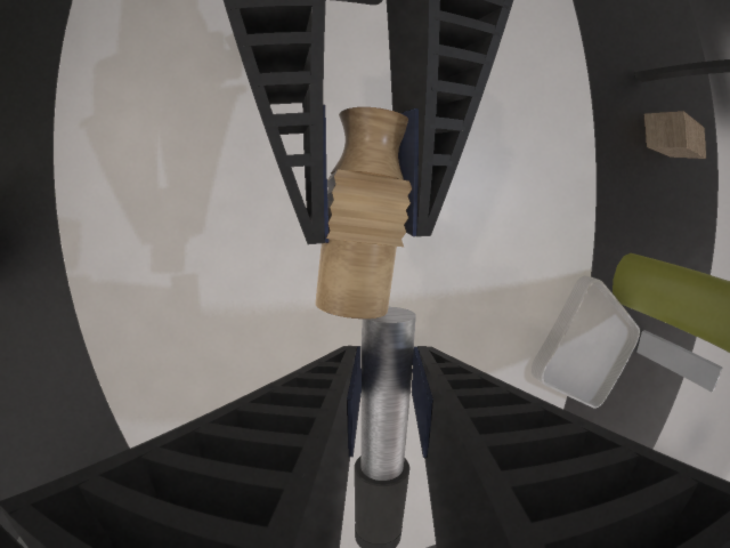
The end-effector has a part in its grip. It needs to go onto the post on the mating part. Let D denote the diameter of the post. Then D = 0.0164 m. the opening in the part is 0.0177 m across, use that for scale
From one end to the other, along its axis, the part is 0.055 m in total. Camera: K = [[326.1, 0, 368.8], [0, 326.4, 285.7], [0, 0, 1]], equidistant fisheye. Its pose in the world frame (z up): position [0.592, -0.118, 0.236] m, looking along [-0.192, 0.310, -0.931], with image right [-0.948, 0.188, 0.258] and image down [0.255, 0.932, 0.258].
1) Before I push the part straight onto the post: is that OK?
Not yet. Tilt the part's back end 6 degrees left, pivoting on its leading end. Move the part 11.2 mm right and 4.0 mm away from the camera. Then push it straight on.
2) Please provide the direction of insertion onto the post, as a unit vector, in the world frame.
[0.22, 0.97, 0.04]
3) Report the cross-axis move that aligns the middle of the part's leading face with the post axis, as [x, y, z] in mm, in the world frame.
[-11.5, 2.7, -0.8]
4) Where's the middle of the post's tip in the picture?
(388, 314)
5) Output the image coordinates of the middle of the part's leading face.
(351, 308)
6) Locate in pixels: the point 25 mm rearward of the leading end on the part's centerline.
(361, 221)
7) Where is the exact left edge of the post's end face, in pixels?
(362, 313)
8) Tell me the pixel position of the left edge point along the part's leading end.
(315, 303)
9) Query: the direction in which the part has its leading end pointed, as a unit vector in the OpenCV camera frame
[-0.13, 0.97, 0.19]
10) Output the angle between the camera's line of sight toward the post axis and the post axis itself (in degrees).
73 degrees
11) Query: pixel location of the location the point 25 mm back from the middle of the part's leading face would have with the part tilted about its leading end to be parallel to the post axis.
(352, 220)
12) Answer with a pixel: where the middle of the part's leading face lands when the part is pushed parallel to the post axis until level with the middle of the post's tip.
(351, 317)
